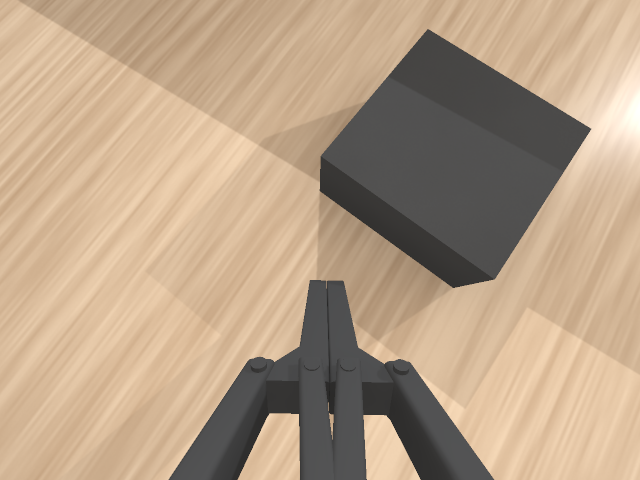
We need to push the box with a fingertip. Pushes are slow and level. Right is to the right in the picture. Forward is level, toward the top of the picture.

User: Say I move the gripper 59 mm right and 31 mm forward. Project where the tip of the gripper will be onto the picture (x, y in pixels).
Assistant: [454, 225]

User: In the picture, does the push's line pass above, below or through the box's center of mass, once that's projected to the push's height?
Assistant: Below it

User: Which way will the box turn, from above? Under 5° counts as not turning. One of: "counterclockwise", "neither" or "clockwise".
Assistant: counterclockwise

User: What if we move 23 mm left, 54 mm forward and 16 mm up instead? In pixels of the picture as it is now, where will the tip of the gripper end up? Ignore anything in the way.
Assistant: [273, 162]

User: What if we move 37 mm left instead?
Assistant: [241, 293]

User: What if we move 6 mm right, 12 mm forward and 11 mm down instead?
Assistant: [337, 269]

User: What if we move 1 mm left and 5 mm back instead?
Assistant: [323, 304]

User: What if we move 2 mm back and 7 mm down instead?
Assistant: [325, 297]
